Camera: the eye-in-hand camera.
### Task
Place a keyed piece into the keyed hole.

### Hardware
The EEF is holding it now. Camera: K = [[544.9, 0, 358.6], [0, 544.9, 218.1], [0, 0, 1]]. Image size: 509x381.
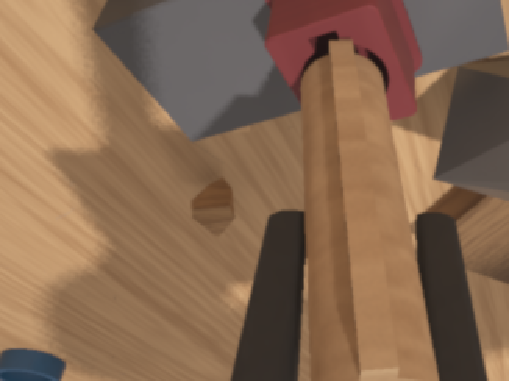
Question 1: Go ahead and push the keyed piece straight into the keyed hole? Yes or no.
No. Tilt the keyed piece's tail end 6° to the left and 3° further from the camera, pivoting on its tip. Twist it 21° anticlockwise, as seen from its tail end. Move the keyed piece 0.6 mm to the right. Then push it straight in.
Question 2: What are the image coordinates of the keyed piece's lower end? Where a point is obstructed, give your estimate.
(342, 88)
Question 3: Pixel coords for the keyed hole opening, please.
(345, 81)
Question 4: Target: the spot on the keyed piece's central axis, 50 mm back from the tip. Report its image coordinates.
(365, 301)
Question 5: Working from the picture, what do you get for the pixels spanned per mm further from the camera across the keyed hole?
3.9
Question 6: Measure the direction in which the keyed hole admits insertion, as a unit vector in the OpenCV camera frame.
[0.02, -0.81, 0.59]
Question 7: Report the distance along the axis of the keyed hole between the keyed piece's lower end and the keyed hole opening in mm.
2.0 mm
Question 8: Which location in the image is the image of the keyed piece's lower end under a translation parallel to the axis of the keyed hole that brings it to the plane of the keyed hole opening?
(342, 81)
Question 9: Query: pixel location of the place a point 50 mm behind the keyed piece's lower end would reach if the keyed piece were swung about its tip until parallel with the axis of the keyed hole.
(330, 311)
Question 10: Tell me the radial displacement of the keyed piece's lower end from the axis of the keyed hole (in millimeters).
0.6 mm
